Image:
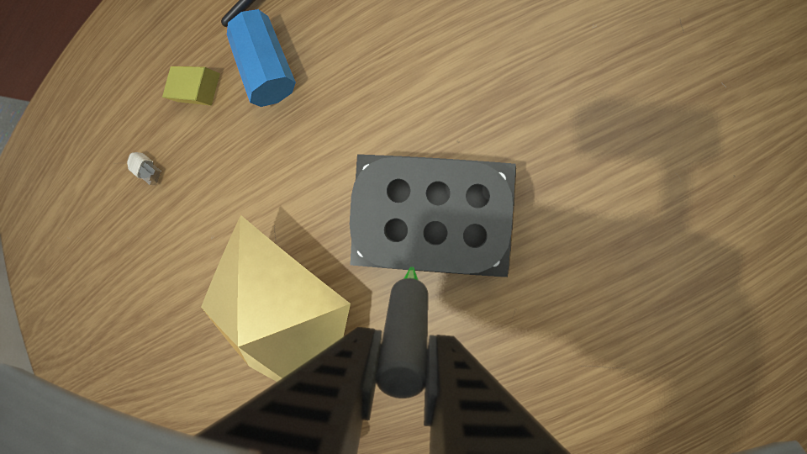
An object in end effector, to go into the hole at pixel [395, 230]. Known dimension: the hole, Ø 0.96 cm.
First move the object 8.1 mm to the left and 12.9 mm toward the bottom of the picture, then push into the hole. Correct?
Not yet. That move goes the wrong way. Tilt the object's tail end 2 deg to the left and 18 deg toward the top of the picture, pivoting on its tip. Move the object 8.1 mm to the left and 12.9 mm toward the top of the picture. Then push it straight in.
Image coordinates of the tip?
(411, 268)
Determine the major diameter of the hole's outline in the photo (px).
24 px
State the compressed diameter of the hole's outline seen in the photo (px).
24 px
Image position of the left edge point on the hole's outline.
(383, 230)
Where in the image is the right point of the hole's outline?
(407, 230)
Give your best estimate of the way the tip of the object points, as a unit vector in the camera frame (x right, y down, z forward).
[0.06, -0.34, 0.94]
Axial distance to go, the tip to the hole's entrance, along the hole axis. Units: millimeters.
Hard to tell from nearly end-on: probably 15 to 32 mm. A side view would help.
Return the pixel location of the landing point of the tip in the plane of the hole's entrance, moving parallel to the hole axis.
(415, 262)
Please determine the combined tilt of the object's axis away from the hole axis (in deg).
18 deg
